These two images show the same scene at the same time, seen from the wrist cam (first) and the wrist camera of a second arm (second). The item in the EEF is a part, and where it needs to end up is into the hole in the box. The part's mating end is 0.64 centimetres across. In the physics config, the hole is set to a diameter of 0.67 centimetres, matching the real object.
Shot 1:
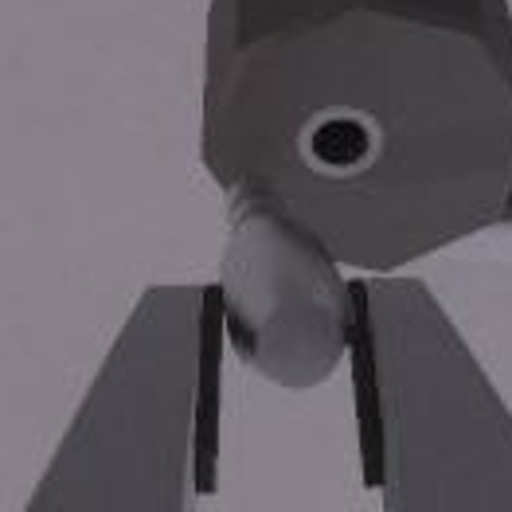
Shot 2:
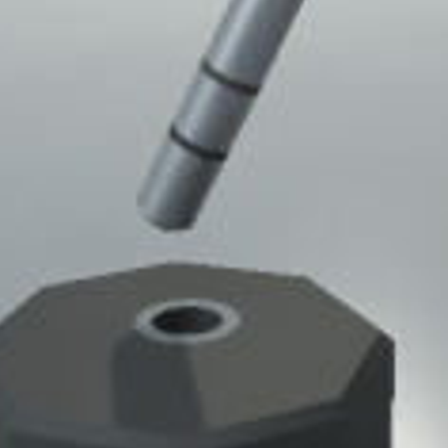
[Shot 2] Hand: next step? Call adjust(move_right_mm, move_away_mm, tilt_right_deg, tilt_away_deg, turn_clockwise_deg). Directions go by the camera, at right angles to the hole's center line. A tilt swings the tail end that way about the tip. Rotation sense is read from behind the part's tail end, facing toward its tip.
adjust(2.3, -10.6, -25, 8, 0)

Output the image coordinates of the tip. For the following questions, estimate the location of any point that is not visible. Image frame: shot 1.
(251, 202)

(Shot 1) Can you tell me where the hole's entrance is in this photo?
(340, 142)

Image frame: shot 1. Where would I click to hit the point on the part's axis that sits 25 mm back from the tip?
(270, 259)

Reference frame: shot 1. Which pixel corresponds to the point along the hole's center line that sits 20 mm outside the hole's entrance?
(350, 258)

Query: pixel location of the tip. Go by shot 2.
(161, 219)

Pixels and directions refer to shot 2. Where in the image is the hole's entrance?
(187, 321)

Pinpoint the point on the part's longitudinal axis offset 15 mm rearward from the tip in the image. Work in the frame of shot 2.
(223, 90)

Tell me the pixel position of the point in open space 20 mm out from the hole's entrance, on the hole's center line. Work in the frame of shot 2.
(182, 113)

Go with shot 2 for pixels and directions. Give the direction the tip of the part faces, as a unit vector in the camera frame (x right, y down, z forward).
[-0.42, 0.86, 0.29]

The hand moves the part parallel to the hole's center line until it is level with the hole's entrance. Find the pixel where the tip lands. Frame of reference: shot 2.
(162, 278)

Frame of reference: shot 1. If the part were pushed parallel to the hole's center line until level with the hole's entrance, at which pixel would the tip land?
(251, 167)

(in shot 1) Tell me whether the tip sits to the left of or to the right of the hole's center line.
left

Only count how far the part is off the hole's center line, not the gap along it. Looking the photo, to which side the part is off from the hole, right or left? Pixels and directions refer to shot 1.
Left
